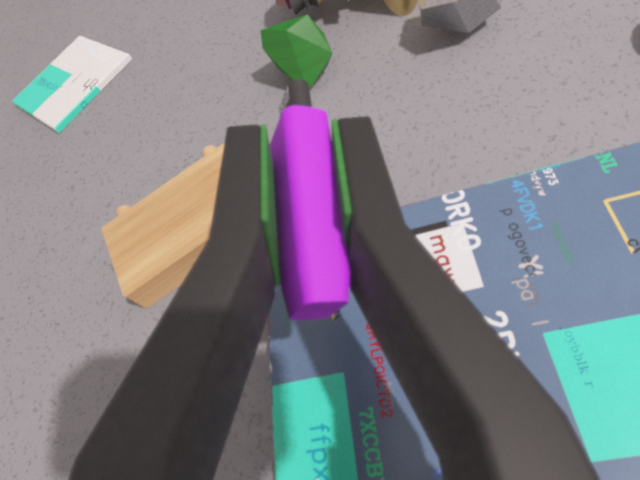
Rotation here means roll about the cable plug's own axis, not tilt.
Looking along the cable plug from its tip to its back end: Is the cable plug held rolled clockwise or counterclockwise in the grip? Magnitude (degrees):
18.5° counterclockwise
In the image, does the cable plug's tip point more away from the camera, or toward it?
away
